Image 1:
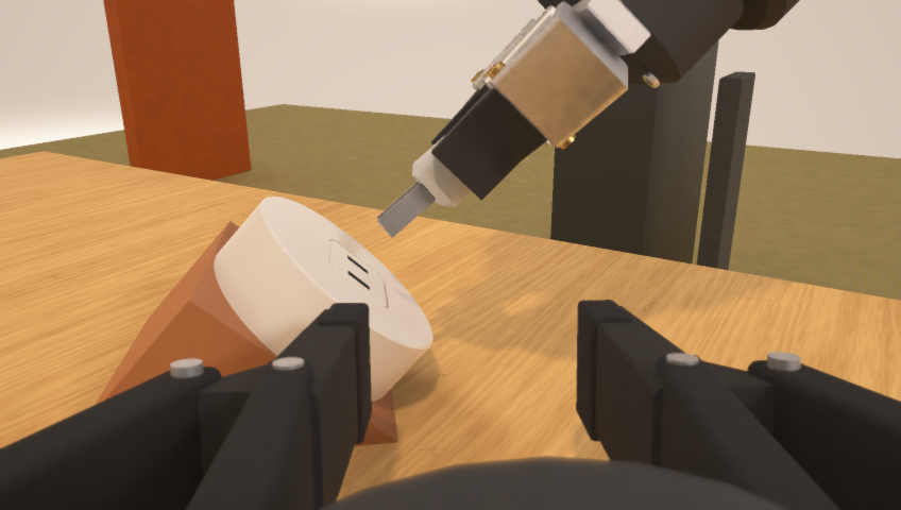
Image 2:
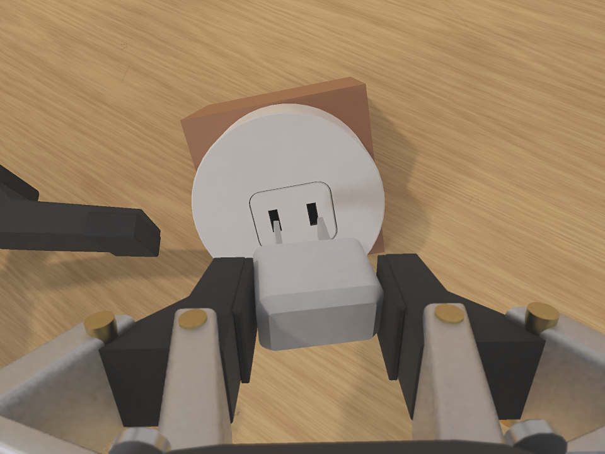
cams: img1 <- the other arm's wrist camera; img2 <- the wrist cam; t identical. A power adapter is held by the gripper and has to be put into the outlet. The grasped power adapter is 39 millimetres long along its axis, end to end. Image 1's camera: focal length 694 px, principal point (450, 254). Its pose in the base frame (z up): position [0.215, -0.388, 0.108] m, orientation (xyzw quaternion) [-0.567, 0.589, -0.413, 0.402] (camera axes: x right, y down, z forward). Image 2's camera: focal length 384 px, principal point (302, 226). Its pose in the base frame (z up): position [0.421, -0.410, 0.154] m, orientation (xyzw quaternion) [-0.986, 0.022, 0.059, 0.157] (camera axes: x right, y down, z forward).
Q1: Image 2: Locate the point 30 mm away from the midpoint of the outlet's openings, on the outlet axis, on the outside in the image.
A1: (291, 262)
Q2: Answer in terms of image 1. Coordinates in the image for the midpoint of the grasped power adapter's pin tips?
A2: (383, 227)
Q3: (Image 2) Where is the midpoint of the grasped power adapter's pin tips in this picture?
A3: (298, 227)
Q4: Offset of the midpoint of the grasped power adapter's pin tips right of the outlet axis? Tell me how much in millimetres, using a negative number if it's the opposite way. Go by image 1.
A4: -3.1
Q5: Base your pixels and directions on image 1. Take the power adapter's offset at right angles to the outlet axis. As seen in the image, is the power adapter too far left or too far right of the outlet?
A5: Too far left
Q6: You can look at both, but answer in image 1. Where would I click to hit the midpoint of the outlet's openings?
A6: (358, 272)
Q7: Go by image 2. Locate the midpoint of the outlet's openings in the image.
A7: (293, 217)
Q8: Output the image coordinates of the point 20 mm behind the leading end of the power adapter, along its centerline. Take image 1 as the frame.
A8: (435, 182)
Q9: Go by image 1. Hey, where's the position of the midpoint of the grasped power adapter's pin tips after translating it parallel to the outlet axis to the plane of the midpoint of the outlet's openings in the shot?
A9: (351, 264)
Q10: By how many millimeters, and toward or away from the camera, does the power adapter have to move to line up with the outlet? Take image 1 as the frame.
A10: 1.3 mm toward the camera.
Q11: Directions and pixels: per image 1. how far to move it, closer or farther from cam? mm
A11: closer, 1.3 mm
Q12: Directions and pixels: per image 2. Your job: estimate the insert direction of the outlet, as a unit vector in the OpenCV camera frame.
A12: [0.00, -0.41, 0.91]
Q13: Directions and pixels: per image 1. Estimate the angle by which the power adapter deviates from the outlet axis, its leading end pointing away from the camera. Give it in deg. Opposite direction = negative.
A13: -8
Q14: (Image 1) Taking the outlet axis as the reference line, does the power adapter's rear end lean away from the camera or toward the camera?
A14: away
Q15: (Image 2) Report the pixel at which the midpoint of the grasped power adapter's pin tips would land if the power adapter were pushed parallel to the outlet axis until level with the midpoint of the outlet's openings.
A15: (298, 209)
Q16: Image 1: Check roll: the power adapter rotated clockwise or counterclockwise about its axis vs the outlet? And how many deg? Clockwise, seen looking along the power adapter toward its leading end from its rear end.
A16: clockwise, 9°
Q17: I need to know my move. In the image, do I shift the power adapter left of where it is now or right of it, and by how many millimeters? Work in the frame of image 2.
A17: Left of it, 1.4 mm
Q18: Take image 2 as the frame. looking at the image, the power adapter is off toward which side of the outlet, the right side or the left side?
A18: the right side
